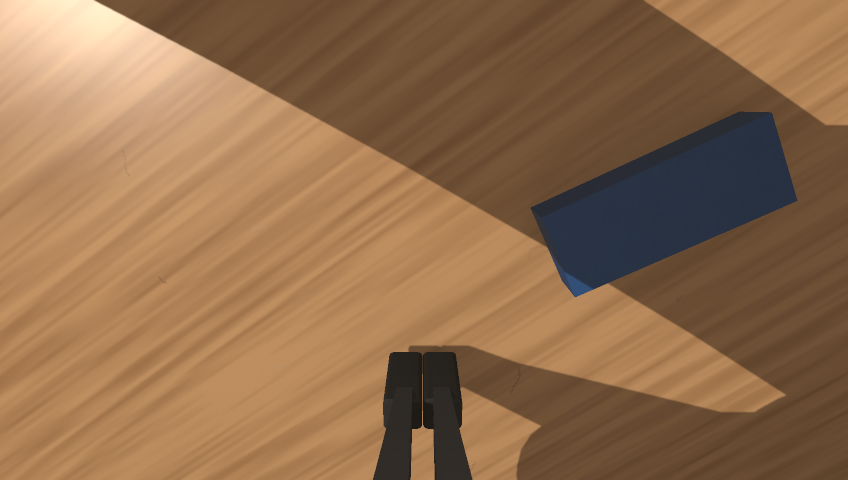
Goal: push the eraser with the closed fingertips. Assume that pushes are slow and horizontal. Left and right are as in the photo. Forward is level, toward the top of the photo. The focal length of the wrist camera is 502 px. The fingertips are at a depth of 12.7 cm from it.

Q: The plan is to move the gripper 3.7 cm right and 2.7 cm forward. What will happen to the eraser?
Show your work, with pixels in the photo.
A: The push goes from [422, 364] to [576, 262].
In the photo, it goes mostly right.
The center of mass is at [657, 204].
The push's line passes through the center of mass.
Pushing right, through the center of mass, slides it with almost no turn.
Answer: It slides along with almost no turn.

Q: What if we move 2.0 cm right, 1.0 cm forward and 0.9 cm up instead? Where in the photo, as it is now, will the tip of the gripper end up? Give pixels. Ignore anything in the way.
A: [511, 345]

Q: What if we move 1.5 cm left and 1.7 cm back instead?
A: [366, 421]
